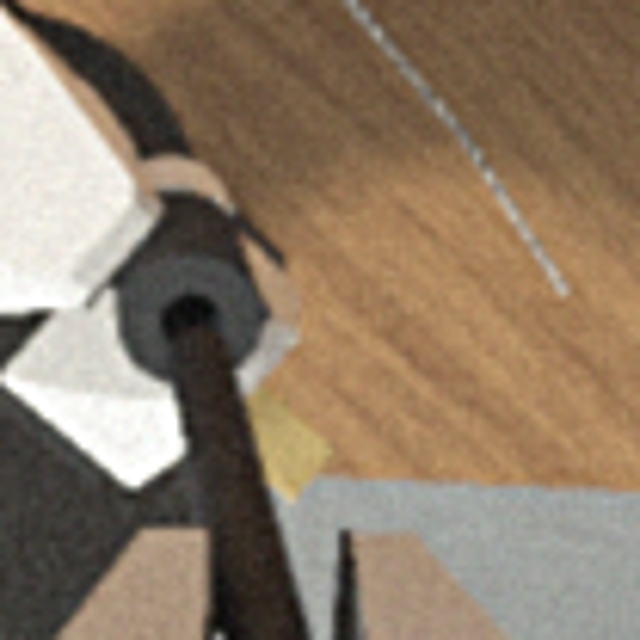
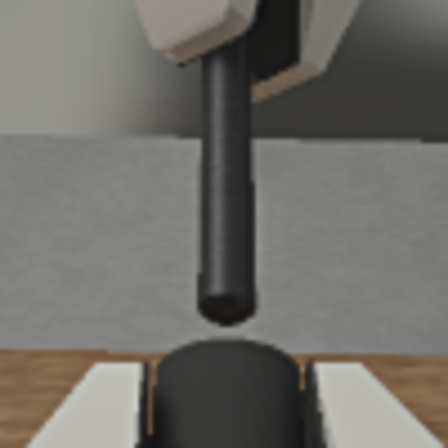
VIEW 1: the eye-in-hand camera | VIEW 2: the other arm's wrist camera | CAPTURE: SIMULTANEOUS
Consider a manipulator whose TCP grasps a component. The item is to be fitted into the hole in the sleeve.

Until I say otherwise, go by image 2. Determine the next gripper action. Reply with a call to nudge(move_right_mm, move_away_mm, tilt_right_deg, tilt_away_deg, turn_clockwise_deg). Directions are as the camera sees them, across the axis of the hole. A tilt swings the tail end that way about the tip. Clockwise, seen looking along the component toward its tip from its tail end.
nudge(0.0, 0.0, 0, 0, 0)
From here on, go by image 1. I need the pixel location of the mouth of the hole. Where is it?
(191, 323)
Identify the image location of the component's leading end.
(198, 352)
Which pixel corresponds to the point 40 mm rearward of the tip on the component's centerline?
(249, 575)
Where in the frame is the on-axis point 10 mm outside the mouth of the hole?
(200, 364)
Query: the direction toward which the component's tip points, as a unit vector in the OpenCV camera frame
[-0.09, -0.41, 0.91]
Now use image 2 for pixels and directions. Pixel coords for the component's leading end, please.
(227, 315)
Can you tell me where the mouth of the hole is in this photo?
(227, 373)
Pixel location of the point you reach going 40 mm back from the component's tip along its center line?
(227, 68)
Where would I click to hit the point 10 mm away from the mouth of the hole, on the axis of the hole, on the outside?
(227, 296)
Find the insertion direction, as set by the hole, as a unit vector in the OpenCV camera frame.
[-0.02, 0.80, -0.60]
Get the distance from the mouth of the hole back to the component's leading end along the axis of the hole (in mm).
7.4 mm
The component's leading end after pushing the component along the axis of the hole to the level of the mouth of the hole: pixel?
(227, 373)
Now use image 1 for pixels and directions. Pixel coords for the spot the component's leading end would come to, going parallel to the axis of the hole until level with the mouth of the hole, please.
(191, 323)
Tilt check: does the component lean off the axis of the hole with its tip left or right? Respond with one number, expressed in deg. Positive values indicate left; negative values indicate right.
0.2
